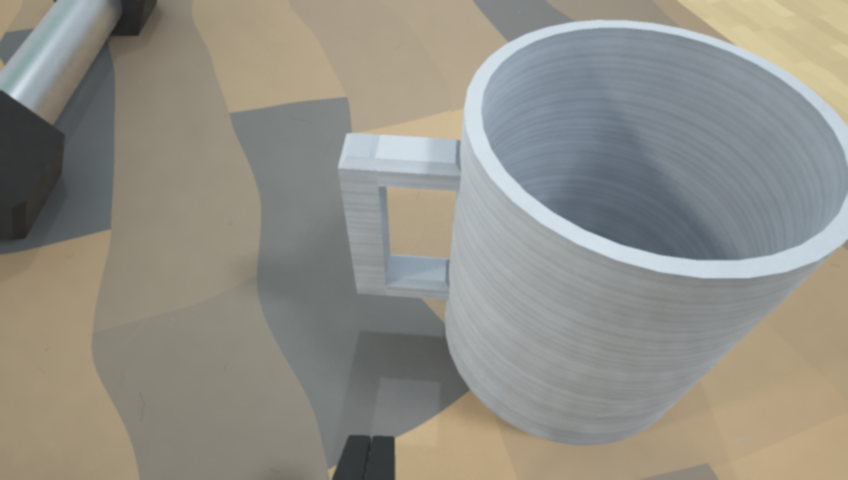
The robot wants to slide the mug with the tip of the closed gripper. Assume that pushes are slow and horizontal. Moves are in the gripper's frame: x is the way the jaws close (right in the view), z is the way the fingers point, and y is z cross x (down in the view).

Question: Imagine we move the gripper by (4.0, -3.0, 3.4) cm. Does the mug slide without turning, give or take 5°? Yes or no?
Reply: Yes

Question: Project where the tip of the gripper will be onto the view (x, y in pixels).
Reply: (535, 294)

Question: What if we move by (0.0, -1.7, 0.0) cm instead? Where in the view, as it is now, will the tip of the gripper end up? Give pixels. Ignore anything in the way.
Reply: (371, 398)

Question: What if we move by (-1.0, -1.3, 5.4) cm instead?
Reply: (356, 324)

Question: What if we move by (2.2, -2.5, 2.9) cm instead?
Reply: (468, 317)

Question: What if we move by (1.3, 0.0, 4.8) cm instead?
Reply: (431, 374)
